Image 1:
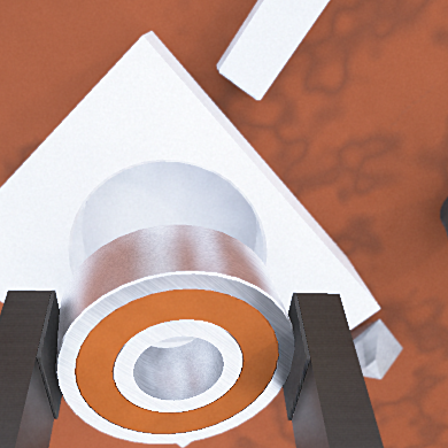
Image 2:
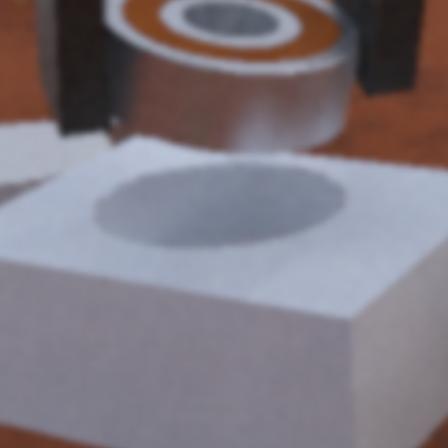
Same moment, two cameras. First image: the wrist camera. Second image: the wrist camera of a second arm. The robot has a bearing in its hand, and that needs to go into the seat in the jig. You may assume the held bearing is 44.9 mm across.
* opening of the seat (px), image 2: (217, 201)

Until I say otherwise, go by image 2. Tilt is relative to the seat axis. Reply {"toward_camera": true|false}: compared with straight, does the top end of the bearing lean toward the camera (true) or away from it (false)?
{"toward_camera": true}

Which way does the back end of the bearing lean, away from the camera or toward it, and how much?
Toward the camera, 8 degrees.
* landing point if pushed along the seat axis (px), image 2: (228, 208)
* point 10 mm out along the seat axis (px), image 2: (213, 149)
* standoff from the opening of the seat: 20.6 mm

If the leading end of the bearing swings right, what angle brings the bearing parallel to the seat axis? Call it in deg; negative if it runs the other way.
10

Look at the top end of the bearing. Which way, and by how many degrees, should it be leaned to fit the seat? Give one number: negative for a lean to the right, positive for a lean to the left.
+10°

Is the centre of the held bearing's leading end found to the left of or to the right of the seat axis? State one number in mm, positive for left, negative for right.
-2.0
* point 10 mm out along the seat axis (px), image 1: (166, 276)
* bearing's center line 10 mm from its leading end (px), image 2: (227, 45)

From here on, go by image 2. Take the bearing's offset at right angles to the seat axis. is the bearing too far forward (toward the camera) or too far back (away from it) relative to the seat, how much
too far forward, 4.0 mm
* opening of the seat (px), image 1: (167, 258)
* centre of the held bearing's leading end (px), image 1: (169, 318)
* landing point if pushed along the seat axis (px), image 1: (171, 275)
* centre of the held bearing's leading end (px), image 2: (220, 98)

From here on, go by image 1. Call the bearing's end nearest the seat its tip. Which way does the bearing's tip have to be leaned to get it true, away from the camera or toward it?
Away

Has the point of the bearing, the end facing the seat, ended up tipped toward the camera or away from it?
Toward the camera

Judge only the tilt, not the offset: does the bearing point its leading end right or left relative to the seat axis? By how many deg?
8° left

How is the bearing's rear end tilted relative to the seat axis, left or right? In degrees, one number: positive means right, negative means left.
8
